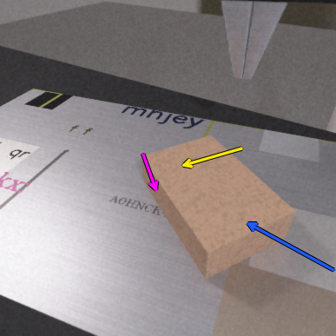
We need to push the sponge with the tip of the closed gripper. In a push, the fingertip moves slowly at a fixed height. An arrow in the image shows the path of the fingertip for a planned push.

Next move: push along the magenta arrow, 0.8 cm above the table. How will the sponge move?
It slides, and turns counterclockwise by about 20° (seen from above).
